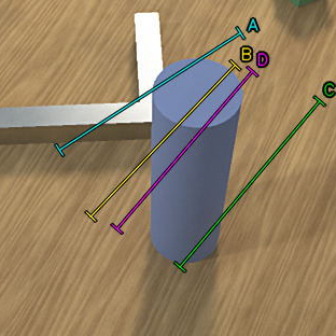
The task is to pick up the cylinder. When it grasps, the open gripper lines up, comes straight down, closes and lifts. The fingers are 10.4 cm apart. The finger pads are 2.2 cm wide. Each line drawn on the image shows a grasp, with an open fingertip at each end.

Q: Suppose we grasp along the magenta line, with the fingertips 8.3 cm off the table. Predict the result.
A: It's held firmly, and lifts cleanly.
